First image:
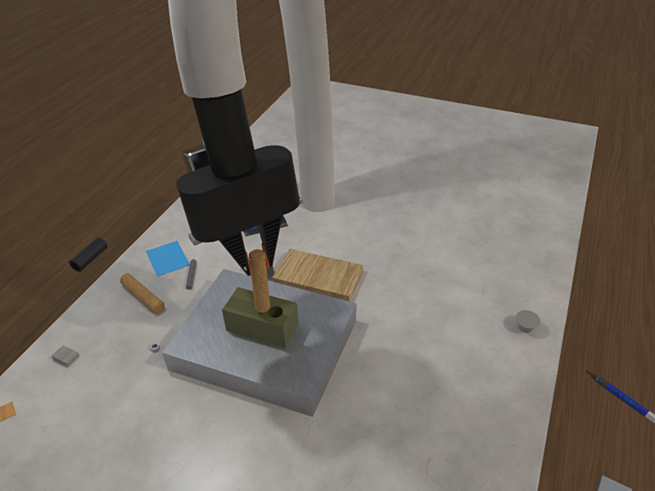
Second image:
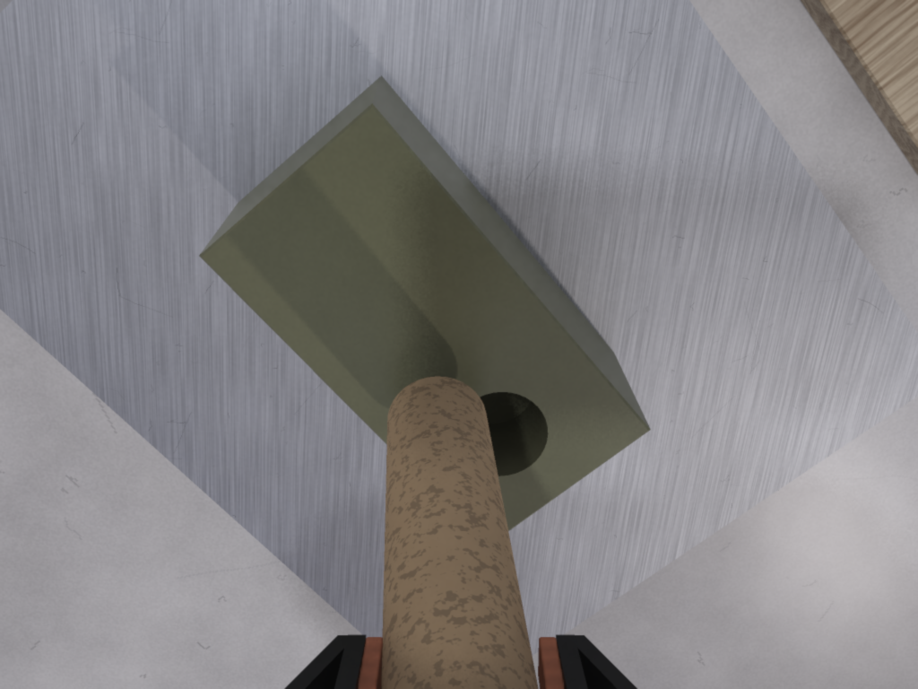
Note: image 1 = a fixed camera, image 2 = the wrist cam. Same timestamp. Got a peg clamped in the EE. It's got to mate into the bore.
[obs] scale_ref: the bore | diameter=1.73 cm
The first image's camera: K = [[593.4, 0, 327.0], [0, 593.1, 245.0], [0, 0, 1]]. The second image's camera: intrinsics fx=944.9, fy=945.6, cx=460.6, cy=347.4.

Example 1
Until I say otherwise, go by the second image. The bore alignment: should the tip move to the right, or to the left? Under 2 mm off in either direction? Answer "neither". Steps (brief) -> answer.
Tip at (436, 416), bore at (500, 434)
Gap along the axis ≈ 6.3 mm
Pushed straight in, it lands at (436, 400)
Its miss has a component of 60.8 px to the left
Scale that way ≈ 5.53 px/mm
Offset = 60.8 / 5.53 = 11.0 mm
Final answer: right
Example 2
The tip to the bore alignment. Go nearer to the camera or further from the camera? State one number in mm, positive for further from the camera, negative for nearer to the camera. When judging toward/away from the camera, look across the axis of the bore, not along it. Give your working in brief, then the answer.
The second image: tip at (436, 416), bore at (500, 434)
The first image: tip at (262, 308), bore at (275, 312)
Let g be the gap along the axis, d the offset away from the second image's camera, and s the offset to the right in the second image
s ≈ -11.0 mm
In the second image it looks -4.9 mm out along the axis: 0.48 g + 0.88 d + 0.06 s = -4.9
In the first image it looks 6.2 mm out along the axis: 0.68 g - 0.66 d + 0.32 s = 6.2
Solving: g = 6.3 mm, d = -8.2 mm
Final answer: 8.2
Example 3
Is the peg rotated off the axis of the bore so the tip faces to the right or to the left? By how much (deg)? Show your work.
Tip at (436, 416)
50 mm back along its center line: (451, 598)
If it were straight, that would be at (442, 598)
The difference has a component of 9.7 px to the right
At about 8.05 px/mm, that's 9.7 / 8.05 = 1.2 mm
Its rear end leans asin(1.2 / 50) = 1° that way, so its tip points to the left
Final answer: 1° left
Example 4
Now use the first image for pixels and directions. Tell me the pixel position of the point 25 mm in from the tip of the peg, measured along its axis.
(261, 292)
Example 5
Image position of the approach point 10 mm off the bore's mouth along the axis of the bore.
(274, 305)
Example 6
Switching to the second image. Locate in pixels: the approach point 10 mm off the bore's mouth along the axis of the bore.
(505, 462)
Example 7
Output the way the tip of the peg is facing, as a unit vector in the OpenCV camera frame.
[-0.06, -0.39, 0.92]
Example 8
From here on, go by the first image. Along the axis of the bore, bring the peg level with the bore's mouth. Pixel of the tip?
(263, 311)
